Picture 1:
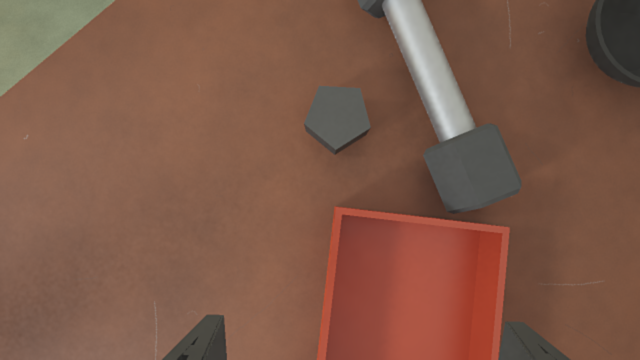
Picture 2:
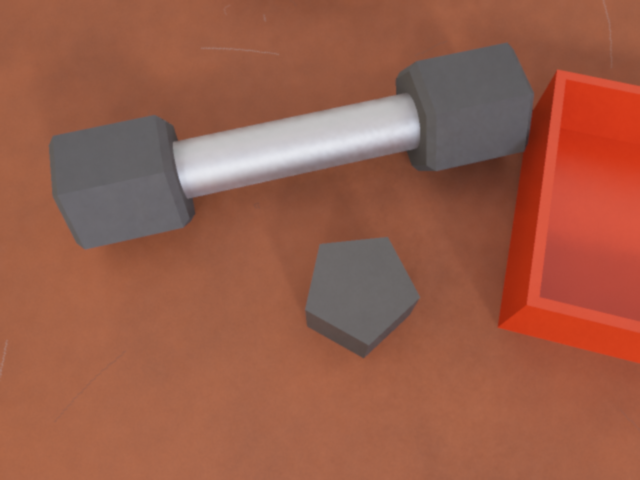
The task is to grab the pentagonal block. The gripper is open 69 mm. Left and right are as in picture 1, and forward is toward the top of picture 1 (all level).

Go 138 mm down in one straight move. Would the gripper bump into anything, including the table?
No
